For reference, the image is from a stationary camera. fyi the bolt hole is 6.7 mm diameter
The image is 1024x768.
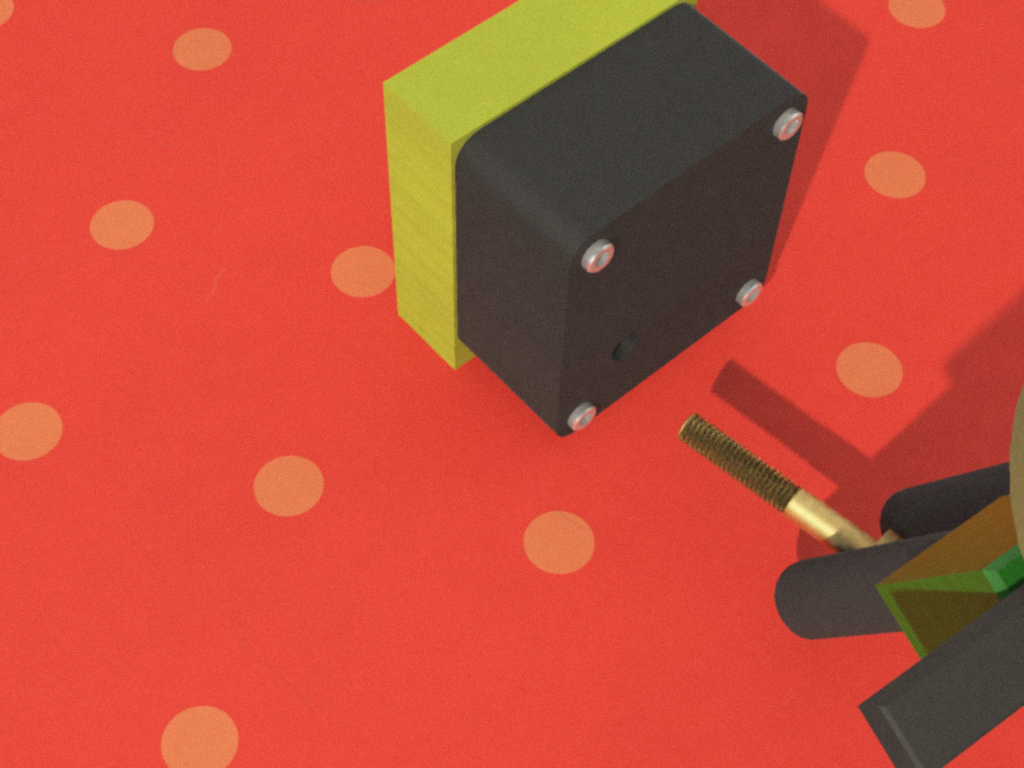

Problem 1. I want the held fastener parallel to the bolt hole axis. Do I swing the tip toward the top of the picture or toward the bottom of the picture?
Up
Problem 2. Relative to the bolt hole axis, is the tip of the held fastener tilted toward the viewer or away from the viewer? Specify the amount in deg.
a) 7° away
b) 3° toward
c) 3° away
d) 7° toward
d
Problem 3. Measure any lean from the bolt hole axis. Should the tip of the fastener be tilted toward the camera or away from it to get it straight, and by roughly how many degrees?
Away from the camera, 7°
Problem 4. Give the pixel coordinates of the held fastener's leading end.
[686, 425]
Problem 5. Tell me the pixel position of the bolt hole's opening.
[624, 347]
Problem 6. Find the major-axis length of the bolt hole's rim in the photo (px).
37
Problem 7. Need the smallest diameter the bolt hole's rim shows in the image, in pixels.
14
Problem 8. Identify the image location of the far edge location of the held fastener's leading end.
[689, 427]
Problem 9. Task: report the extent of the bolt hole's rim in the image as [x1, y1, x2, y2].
[611, 332, 638, 361]
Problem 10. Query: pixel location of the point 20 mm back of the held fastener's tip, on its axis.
[780, 492]
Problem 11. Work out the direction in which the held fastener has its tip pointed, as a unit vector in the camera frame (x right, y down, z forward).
[-0.77, -0.56, 0.30]
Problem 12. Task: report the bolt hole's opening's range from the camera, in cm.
29.9 cm
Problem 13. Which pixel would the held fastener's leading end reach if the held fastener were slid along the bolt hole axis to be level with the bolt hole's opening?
[614, 358]
